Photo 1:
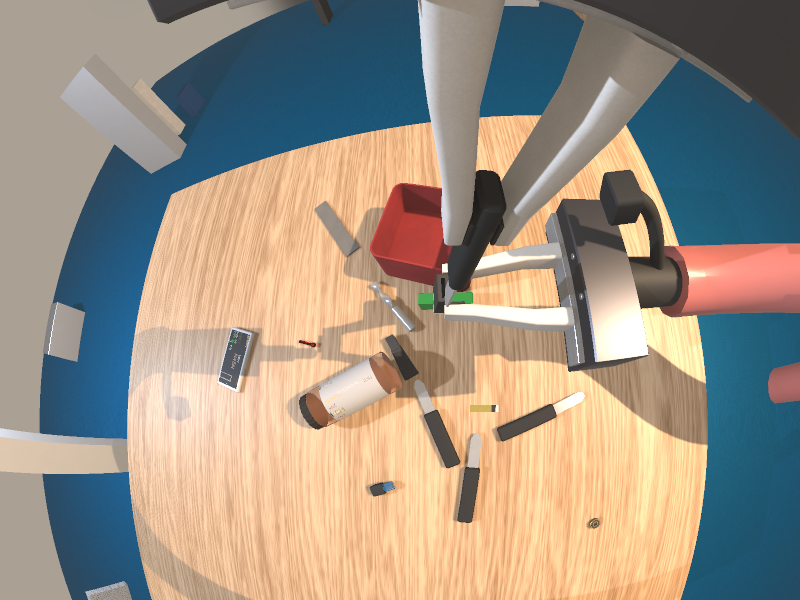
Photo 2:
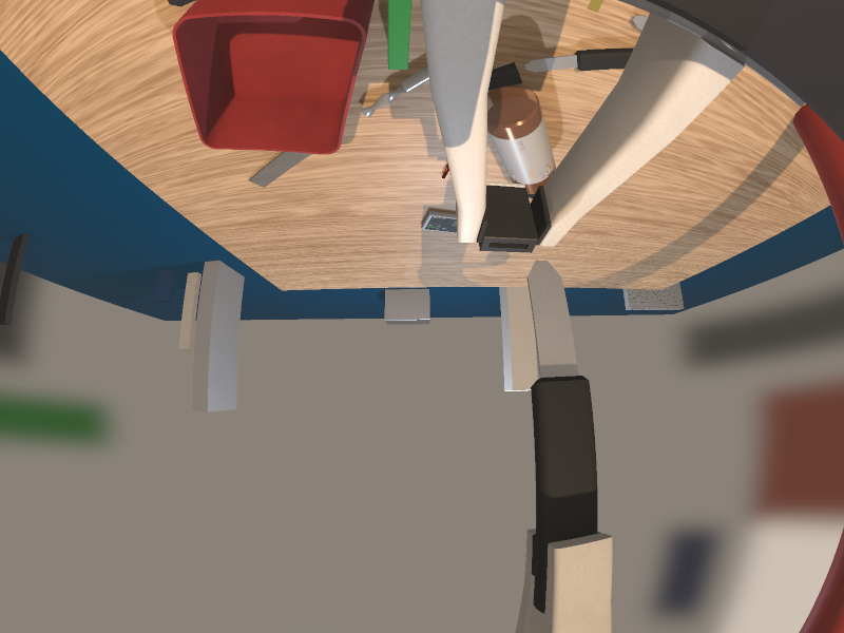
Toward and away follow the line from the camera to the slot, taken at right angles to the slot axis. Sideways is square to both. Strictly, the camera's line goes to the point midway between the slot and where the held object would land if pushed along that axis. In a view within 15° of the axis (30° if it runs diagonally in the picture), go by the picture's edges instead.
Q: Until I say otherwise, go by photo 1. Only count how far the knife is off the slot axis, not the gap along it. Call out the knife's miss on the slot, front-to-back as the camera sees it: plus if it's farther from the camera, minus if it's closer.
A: -12.1 mm
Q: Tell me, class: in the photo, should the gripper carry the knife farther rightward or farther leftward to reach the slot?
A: It should carry it farther leftward.
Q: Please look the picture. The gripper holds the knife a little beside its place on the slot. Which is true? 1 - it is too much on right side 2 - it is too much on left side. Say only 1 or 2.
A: 1
